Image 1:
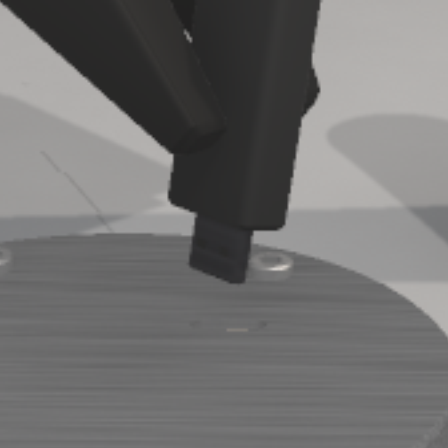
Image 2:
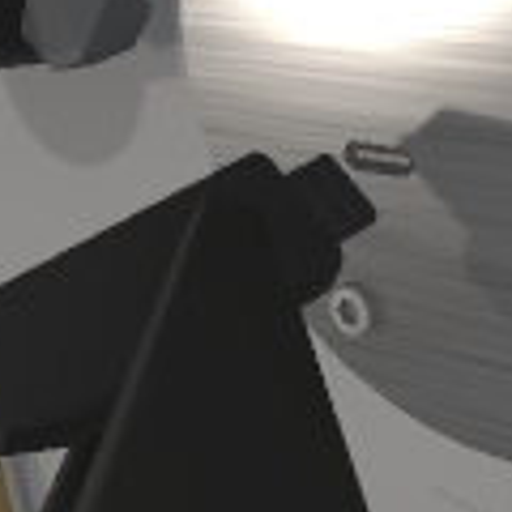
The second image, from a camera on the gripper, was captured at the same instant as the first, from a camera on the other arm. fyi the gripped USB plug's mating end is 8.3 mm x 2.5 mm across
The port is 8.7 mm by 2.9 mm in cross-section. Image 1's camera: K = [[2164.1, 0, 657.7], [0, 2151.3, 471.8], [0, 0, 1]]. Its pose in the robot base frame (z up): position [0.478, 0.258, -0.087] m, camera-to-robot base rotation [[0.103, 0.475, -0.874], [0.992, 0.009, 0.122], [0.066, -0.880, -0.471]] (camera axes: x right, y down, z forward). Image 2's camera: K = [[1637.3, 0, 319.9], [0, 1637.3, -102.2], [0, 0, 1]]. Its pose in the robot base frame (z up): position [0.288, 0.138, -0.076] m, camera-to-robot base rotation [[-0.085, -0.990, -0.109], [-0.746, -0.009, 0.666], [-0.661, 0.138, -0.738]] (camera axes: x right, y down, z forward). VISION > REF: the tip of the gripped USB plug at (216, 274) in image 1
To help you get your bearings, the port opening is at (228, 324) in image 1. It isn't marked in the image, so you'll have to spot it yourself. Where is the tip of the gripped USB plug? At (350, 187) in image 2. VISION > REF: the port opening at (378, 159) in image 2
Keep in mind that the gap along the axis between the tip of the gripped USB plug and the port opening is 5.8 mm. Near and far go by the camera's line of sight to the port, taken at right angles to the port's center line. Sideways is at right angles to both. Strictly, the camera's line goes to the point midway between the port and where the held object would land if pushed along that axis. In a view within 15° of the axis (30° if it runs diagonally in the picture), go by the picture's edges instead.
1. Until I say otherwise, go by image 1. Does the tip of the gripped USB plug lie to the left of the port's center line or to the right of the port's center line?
left
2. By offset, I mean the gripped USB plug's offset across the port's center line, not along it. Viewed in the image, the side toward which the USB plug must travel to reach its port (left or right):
Right
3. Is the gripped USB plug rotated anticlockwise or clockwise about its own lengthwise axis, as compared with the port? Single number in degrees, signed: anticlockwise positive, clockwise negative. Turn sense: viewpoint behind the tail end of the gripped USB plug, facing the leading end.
-43
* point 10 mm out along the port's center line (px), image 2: (309, 187)
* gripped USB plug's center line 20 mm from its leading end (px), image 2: (180, 283)
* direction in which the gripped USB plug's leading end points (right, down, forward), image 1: [-0.20, 0.94, 0.28]
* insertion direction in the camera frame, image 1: [-0.07, 0.88, 0.47]
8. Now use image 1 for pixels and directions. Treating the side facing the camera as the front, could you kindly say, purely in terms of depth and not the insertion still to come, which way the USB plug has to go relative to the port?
Toward the front
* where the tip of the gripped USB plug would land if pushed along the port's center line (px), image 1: (217, 320)
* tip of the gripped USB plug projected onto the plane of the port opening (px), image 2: (389, 171)
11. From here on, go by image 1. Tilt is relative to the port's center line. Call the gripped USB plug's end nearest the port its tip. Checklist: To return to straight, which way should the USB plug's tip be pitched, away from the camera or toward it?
The tip should be pitched 10° away from the camera.
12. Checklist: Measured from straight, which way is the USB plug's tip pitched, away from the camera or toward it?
The tip is pitched 10° toward the camera.
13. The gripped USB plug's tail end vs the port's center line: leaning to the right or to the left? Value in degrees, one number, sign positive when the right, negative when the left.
+10
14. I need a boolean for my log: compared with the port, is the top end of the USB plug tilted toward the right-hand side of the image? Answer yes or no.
yes
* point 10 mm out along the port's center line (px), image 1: (226, 244)
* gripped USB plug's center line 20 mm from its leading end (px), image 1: (242, 104)
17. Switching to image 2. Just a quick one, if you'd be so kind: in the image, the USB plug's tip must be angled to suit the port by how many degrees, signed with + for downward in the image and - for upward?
+6°
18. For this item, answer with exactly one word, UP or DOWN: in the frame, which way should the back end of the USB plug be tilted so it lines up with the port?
UP
